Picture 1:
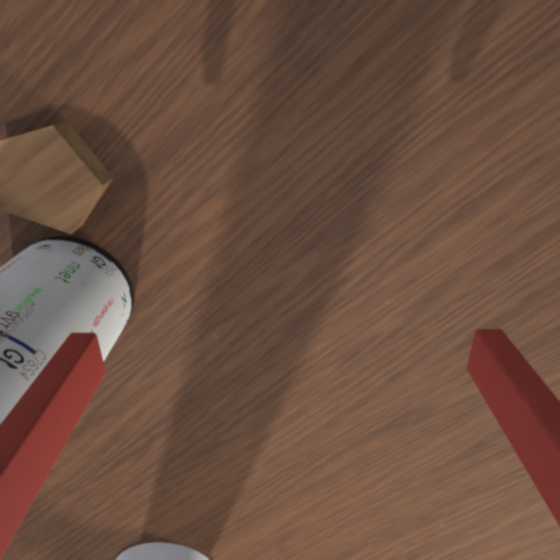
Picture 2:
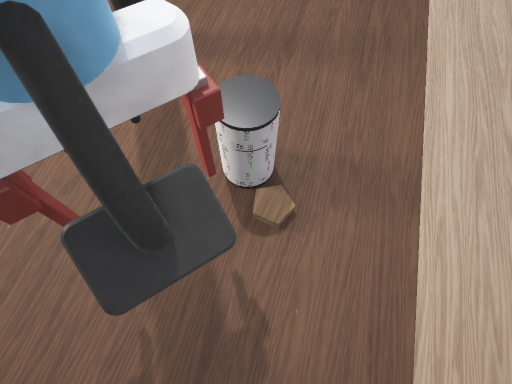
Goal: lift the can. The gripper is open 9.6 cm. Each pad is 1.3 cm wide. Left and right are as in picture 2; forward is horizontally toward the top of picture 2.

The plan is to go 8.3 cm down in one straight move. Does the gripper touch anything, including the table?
No
